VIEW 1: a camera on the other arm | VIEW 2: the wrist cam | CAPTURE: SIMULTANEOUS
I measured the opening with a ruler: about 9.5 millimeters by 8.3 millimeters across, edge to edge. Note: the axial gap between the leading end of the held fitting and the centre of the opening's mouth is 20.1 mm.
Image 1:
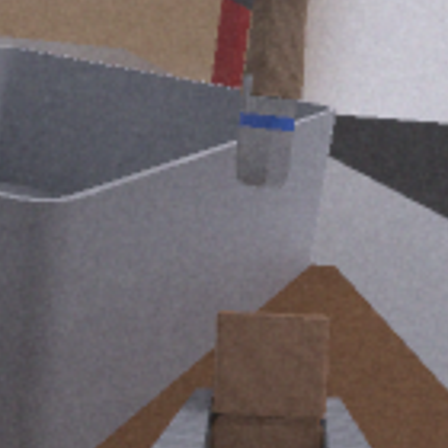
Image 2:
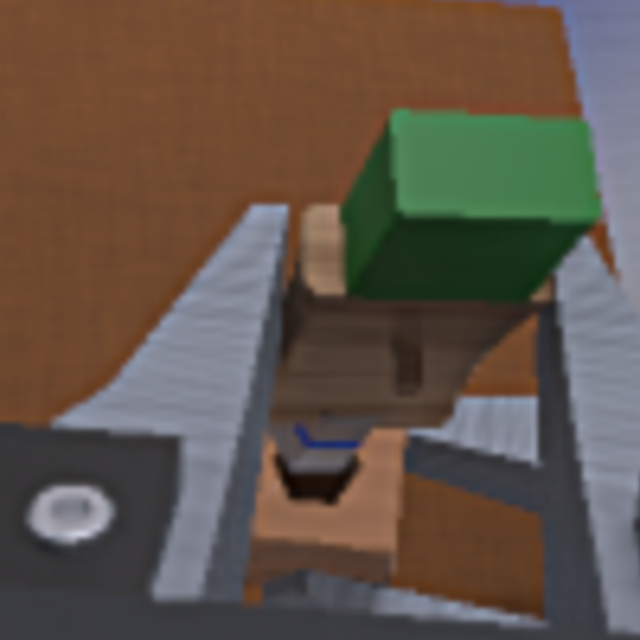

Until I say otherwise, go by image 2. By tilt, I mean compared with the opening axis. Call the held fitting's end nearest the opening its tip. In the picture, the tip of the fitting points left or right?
left
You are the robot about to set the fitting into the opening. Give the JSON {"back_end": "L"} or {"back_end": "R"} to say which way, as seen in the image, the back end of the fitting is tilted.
{"back_end": "R"}
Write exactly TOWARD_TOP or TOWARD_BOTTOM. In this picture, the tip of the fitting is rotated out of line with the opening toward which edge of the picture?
TOWARD_BOTTOM
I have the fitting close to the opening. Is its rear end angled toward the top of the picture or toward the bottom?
Top
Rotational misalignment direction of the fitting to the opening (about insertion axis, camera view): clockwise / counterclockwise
counterclockwise
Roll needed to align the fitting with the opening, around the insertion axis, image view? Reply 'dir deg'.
cw 9
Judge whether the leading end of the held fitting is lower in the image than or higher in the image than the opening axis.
Lower
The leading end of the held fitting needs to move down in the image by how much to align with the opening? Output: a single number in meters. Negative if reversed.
-0.003
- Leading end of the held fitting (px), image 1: [259, 185]
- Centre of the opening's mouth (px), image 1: [270, 313]
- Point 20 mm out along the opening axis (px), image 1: [276, 186]
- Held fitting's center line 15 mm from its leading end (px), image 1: [270, 90]
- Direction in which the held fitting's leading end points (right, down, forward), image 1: [-0.10, 0.99, 0.12]
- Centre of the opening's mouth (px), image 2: [316, 462]
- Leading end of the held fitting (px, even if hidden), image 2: [309, 435]
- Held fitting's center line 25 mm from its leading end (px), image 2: [372, 344]
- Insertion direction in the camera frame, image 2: [-0.04, 0.51, 0.86]
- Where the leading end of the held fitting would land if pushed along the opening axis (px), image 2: [311, 488]
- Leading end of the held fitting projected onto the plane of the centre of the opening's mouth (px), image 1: [253, 312]
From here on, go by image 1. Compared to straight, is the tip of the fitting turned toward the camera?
No
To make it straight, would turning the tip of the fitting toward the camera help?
Yes
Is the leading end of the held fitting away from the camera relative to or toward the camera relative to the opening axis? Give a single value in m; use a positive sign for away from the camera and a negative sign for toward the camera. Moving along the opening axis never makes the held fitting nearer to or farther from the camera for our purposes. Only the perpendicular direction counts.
0.000
